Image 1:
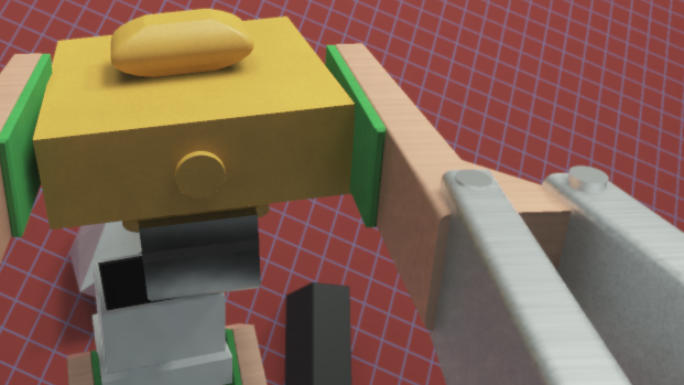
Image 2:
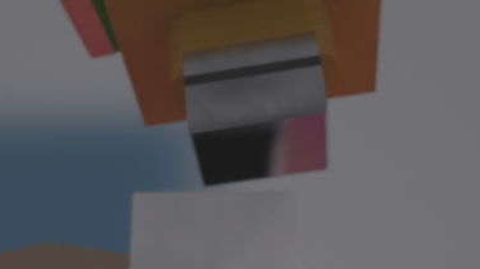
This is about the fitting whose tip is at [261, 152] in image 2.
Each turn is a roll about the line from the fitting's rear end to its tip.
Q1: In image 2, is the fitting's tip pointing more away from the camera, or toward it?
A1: Toward
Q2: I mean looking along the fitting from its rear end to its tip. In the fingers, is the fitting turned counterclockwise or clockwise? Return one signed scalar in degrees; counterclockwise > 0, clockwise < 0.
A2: 5
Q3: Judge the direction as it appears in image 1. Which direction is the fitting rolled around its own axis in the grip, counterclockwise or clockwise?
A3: Counterclockwise
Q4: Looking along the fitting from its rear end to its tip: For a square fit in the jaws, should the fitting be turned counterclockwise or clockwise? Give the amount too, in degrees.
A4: 5° clockwise
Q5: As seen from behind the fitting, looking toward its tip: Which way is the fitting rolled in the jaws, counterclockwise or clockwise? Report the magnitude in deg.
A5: 5° counterclockwise
